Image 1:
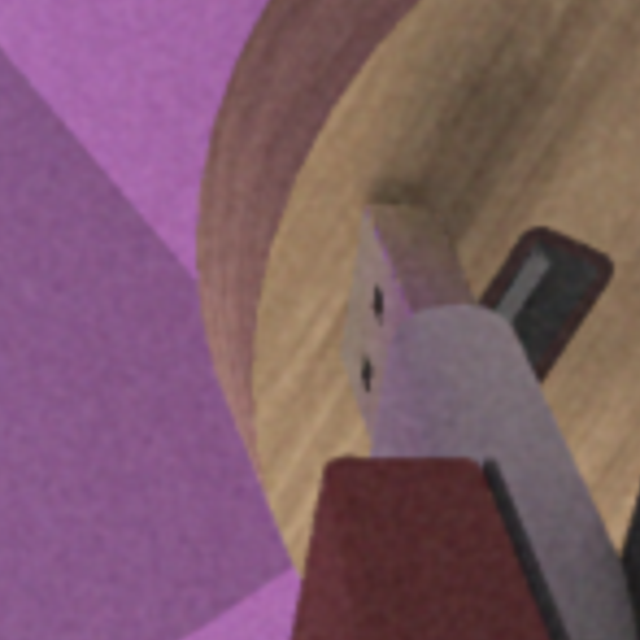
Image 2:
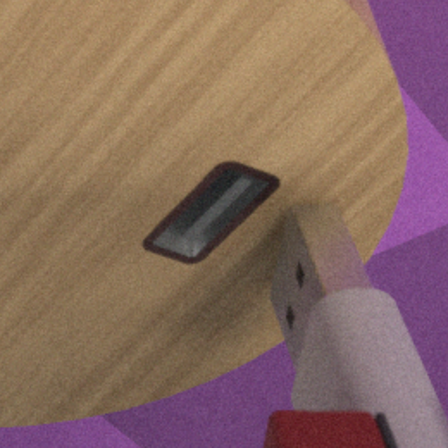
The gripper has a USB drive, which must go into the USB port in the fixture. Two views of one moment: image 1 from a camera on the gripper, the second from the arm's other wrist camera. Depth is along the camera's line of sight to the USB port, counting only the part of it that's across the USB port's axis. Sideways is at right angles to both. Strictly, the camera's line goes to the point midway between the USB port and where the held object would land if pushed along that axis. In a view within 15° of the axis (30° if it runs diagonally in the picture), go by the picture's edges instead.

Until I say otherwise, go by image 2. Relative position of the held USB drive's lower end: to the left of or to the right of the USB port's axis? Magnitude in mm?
Right, 7.4 mm
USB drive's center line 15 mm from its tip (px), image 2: [351, 376]
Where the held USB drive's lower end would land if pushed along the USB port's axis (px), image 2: [300, 242]
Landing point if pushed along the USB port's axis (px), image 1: [381, 273]
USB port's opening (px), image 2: [209, 214]
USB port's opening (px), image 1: [518, 330]
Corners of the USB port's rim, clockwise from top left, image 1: [537, 239], [600, 268], [499, 419], [437, 391]
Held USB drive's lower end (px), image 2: [302, 251]

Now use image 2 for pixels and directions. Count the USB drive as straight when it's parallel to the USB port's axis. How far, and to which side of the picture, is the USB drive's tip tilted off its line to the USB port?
4° to the left

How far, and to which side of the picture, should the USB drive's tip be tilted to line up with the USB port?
4° to the right

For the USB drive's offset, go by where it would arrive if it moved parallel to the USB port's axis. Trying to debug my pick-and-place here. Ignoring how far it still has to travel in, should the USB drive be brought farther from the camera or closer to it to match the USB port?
Closer

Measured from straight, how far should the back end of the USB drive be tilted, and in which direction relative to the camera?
7°, away from the camera
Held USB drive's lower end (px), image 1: [386, 281]
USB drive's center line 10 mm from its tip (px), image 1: [428, 386]

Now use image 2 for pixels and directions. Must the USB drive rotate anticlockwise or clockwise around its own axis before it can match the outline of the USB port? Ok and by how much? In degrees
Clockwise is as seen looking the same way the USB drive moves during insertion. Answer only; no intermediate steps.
Clockwise, 25°

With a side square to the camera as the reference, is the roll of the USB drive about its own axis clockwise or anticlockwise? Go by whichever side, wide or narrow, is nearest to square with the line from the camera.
Clockwise

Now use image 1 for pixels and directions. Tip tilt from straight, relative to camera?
6° toward the camera.
